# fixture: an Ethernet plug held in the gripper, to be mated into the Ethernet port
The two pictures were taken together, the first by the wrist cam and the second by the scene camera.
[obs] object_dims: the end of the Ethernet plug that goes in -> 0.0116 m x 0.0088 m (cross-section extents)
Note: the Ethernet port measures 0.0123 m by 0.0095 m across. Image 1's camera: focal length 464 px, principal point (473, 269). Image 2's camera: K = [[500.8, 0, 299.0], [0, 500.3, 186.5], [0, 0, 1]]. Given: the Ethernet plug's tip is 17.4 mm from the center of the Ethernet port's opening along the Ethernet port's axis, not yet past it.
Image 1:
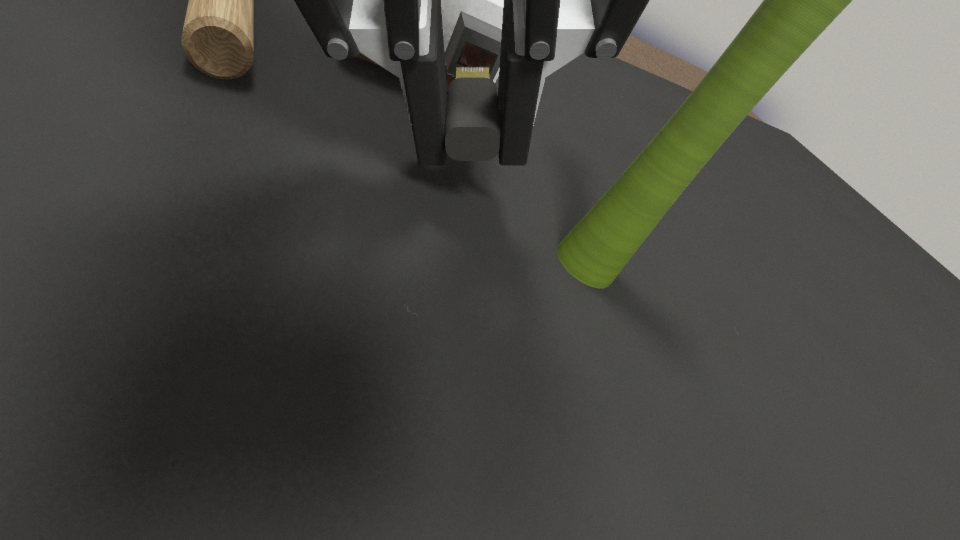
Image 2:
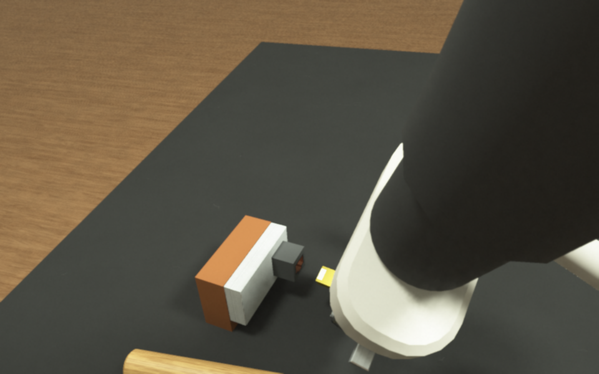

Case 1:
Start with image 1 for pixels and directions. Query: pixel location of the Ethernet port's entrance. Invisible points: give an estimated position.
(477, 59)
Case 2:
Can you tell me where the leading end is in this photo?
(472, 76)
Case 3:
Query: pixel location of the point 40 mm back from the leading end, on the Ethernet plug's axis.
(472, 128)
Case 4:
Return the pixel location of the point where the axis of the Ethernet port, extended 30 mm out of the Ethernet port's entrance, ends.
(486, 94)
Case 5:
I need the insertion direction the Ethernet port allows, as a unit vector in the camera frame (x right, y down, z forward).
[-0.10, -0.72, 0.69]
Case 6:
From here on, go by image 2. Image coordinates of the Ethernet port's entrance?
(299, 264)
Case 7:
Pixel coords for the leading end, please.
(319, 274)
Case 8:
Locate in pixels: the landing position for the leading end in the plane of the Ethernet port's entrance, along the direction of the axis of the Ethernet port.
(297, 268)
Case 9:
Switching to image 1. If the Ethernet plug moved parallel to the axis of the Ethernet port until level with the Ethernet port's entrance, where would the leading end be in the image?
(468, 57)
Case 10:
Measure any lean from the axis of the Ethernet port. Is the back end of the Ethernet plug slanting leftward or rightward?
It slants leftward.
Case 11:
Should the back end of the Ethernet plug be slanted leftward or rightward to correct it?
It should be slanted rightward.
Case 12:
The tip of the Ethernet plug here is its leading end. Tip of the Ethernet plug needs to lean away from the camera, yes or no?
No
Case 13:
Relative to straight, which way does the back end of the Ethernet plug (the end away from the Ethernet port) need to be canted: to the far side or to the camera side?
Far side
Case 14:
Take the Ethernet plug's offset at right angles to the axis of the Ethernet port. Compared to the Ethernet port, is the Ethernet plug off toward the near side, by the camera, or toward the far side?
Toward the near side, 2 mm.
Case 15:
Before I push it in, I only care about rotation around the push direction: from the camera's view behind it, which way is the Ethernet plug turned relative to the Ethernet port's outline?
Counterclockwise
